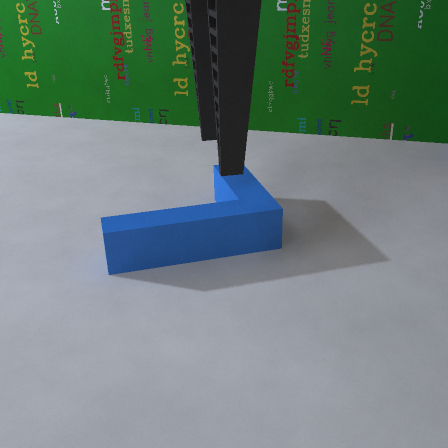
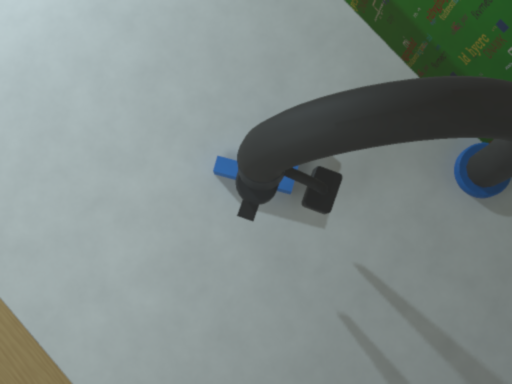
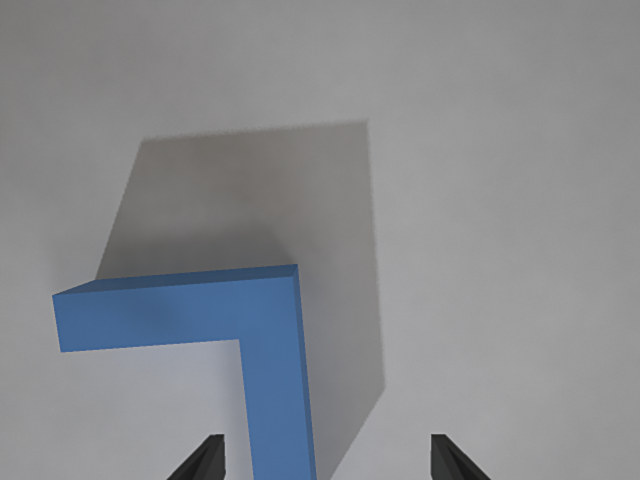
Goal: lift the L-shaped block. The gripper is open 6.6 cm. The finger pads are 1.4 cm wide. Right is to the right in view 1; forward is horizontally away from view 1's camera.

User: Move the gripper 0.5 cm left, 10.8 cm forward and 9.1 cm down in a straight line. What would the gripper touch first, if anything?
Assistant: The L-shaped block
